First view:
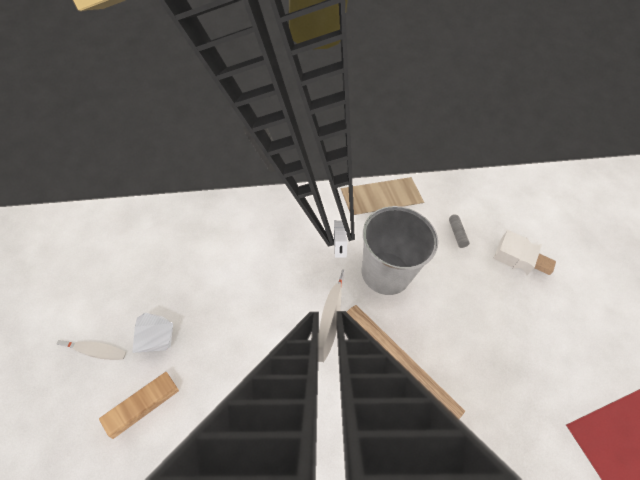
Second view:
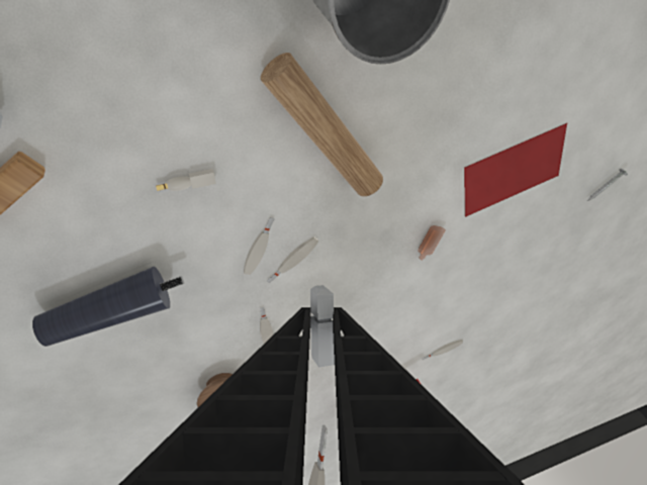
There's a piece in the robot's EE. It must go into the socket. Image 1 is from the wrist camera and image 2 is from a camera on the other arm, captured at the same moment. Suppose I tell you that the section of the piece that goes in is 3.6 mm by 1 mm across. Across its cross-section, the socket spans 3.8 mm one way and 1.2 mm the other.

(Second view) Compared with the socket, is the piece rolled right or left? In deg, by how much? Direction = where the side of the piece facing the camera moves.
Can't tell exactly from this view: probably between 22 deg left and 10 deg right. A closer look or another angle would help.

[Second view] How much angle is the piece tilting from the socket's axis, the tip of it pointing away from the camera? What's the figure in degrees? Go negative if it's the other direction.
6

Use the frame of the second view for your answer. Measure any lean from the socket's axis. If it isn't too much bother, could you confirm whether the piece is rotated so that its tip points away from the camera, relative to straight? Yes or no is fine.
Yes

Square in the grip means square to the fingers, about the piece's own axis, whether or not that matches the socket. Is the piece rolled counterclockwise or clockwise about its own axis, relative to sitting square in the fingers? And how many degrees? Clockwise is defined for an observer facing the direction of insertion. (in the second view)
Unclear from this view: somewhere between 7 deg clockwise and 25 deg counterclockwise. I'd look again from closer, or from another side.

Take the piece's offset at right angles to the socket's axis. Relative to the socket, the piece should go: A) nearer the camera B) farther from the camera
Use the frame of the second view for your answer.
B

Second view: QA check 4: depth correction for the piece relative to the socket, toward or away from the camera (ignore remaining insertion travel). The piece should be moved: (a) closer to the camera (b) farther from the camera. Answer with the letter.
b

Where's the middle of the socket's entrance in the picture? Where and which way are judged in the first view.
(341, 249)

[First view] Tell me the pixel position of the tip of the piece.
(343, 273)

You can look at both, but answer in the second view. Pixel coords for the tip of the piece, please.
(324, 427)

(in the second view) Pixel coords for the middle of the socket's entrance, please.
(322, 361)

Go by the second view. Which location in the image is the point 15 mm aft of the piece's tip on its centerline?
(318, 472)

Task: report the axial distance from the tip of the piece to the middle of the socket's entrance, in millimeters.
22 mm

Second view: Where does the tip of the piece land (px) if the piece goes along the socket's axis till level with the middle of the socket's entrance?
(323, 362)

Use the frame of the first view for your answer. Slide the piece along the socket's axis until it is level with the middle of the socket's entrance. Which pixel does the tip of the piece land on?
(341, 247)
